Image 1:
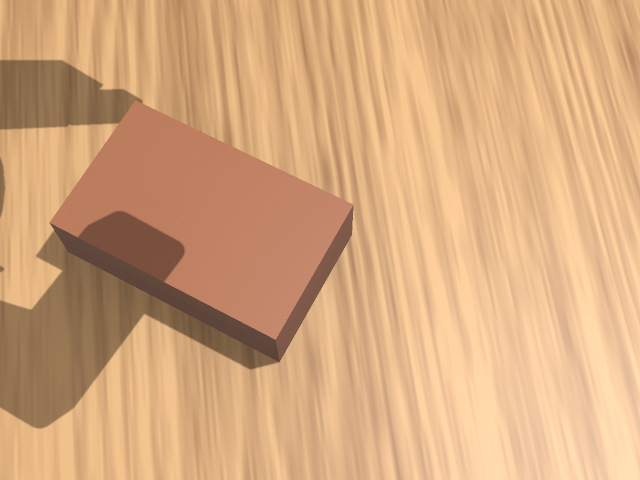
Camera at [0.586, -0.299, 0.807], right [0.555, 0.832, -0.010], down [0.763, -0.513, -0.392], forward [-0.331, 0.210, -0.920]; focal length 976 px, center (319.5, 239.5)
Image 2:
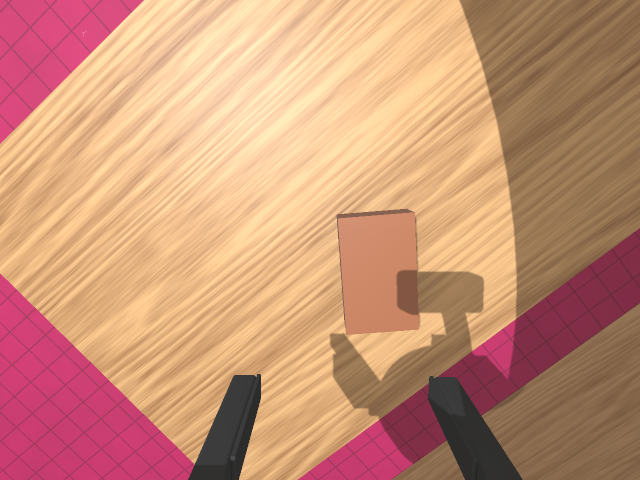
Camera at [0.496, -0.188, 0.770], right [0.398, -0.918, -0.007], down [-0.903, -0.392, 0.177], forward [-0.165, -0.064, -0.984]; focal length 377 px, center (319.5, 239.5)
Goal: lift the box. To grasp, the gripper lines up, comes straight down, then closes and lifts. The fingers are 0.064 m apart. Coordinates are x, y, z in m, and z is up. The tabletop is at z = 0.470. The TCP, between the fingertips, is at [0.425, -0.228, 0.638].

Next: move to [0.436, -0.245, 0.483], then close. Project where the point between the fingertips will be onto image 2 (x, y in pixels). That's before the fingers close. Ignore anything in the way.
[358, 272]

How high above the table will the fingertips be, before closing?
0.013 m

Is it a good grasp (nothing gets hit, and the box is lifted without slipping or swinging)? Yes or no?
No
